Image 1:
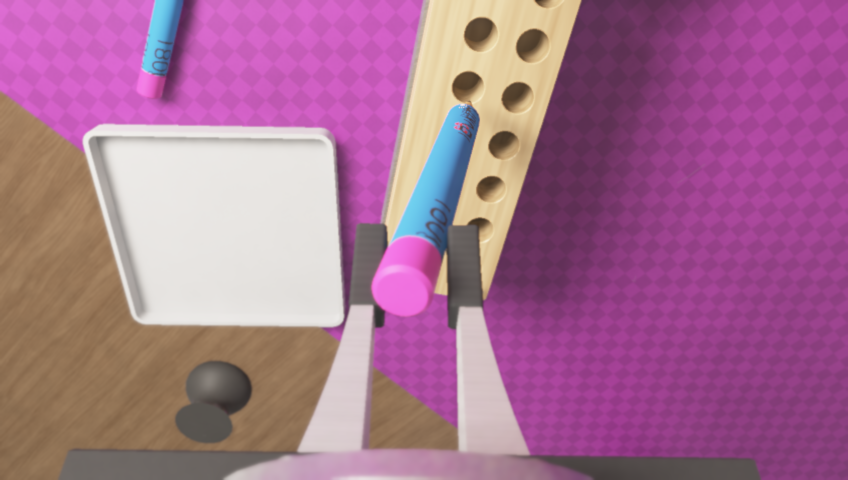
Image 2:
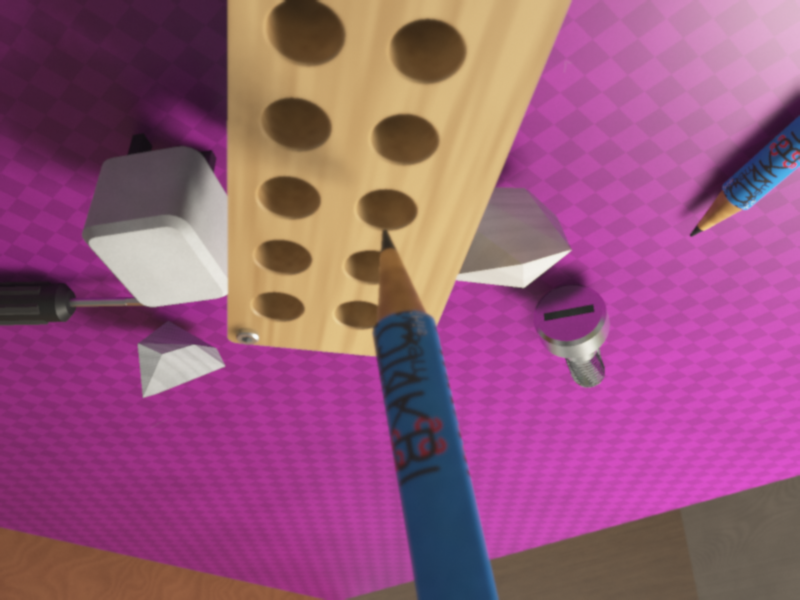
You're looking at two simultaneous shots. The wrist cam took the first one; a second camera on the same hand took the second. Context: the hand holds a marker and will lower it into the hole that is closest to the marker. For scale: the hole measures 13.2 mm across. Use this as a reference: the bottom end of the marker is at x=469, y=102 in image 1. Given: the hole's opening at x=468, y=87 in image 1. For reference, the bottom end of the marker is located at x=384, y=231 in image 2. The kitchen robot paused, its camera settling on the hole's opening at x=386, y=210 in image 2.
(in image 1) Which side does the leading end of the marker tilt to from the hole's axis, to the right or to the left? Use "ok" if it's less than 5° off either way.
right
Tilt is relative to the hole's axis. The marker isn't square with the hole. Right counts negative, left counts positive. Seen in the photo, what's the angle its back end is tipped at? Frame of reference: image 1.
9°
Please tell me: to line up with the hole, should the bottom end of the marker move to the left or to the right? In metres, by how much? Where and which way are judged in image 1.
right, 0.001 m
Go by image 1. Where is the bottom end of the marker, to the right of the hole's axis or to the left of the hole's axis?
left
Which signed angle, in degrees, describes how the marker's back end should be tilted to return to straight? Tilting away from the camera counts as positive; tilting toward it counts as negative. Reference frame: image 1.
+3°
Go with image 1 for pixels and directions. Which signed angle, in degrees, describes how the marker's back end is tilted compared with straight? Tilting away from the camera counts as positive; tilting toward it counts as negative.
-3°
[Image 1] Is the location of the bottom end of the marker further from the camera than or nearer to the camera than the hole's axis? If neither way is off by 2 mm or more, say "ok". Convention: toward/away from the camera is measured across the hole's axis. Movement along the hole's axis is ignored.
further
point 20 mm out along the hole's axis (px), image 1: x=471, y=101
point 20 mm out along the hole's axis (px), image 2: x=384, y=285
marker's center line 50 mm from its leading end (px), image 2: x=428, y=452
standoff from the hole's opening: 0.009 m
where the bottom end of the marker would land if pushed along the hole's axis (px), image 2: x=385, y=200
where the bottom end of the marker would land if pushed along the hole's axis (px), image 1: x=468, y=96
